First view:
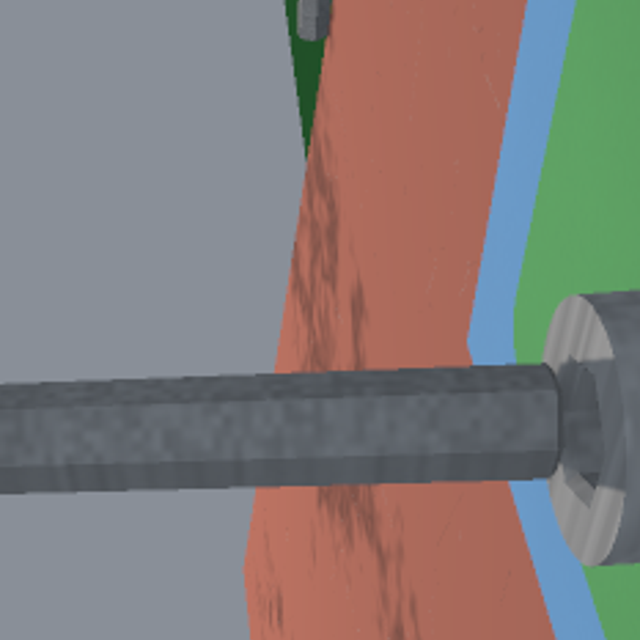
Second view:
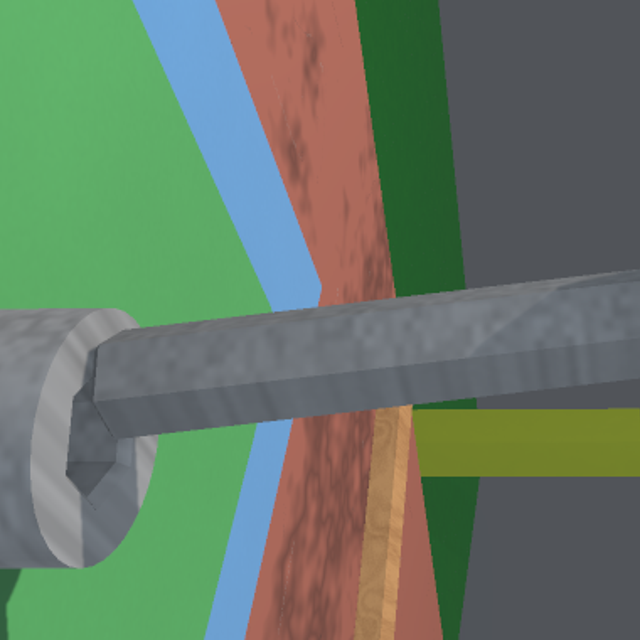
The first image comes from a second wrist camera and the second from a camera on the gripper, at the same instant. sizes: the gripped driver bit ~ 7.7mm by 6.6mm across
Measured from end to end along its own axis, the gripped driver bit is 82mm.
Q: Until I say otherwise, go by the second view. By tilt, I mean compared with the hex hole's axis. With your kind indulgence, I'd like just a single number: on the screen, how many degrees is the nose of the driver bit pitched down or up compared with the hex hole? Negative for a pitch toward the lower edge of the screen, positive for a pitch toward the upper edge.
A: -6°
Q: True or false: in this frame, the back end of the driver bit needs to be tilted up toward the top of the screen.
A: False
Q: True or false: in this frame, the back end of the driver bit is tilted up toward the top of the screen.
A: True
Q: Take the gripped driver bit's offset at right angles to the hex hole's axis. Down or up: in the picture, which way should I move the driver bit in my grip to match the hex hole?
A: down
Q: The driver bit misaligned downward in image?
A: No
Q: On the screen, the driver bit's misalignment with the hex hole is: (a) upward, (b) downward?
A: (a) upward
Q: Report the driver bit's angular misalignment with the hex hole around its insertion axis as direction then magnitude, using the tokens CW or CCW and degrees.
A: CW 12
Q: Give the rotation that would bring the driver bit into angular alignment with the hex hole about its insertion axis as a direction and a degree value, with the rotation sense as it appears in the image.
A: anticlockwise 12 deg
